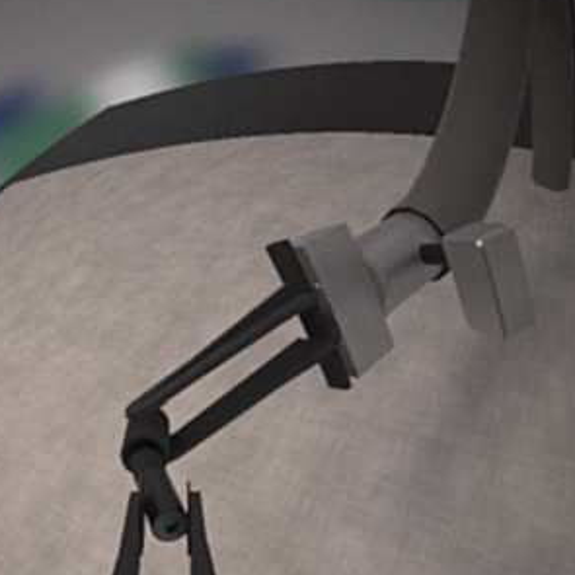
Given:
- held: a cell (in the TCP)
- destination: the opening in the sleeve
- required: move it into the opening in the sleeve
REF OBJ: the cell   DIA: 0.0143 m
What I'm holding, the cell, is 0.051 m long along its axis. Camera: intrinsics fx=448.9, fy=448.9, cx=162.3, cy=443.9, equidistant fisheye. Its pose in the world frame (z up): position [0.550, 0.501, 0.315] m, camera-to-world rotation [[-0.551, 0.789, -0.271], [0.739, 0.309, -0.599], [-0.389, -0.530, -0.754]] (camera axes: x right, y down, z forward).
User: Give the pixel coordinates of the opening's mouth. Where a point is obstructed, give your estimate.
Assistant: (144, 456)

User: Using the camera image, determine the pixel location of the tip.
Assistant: (145, 462)

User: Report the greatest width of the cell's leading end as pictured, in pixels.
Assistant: 32 px

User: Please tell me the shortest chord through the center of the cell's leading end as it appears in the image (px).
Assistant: 28 px

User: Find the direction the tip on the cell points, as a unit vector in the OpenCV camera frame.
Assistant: [-0.22, -0.42, 0.88]

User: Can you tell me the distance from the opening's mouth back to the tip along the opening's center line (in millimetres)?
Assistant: 1.7 mm

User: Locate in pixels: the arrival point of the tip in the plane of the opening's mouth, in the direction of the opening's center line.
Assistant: (145, 460)

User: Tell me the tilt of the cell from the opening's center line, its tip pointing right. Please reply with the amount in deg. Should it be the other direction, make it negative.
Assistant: -13.4

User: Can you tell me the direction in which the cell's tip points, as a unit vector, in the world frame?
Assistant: [-0.45, -0.82, -0.36]

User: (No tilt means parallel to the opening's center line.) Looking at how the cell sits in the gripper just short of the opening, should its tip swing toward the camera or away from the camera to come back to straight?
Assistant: Its tip should swing 2.2° toward the camera.

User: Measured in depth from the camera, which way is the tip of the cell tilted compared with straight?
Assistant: Away from the camera

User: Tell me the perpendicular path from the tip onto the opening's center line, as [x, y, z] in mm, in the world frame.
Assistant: [-1.2, -0.2, 1.8]

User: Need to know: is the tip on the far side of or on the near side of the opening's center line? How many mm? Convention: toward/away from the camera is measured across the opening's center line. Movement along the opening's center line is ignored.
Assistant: Far side, 2.2 mm

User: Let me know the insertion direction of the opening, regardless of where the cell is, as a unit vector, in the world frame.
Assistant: [-0.60, -0.66, -0.46]

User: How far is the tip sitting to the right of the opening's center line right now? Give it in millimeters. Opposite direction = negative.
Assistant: +0.4

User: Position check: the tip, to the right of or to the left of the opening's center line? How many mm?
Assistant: Right, 0.4 mm
